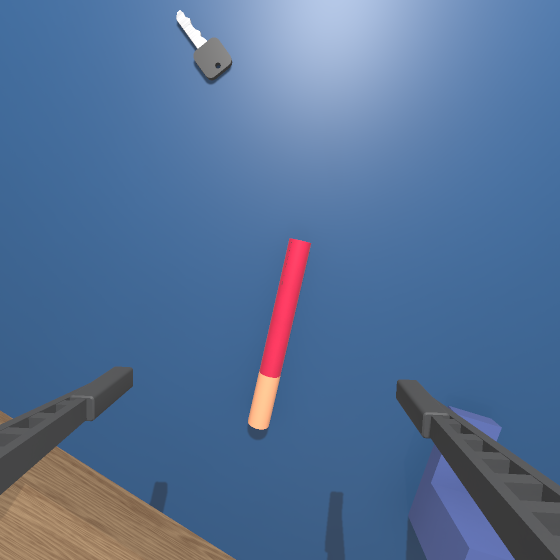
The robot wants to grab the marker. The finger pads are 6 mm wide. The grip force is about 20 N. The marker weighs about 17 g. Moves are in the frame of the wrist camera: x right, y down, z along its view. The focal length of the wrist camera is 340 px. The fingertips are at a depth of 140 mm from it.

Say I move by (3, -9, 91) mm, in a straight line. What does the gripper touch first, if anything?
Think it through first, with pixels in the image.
Path of the gripper's tip: (263, 383) to (274, 329)
Height above the table: 118 mm to 26 mm
Nothing is in the way.
Answer: Nothing

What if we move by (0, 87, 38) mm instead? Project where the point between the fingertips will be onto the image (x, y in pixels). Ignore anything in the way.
(266, 526)

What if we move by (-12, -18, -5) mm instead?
(231, 341)

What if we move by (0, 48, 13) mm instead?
(264, 481)

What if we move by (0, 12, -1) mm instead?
(263, 412)
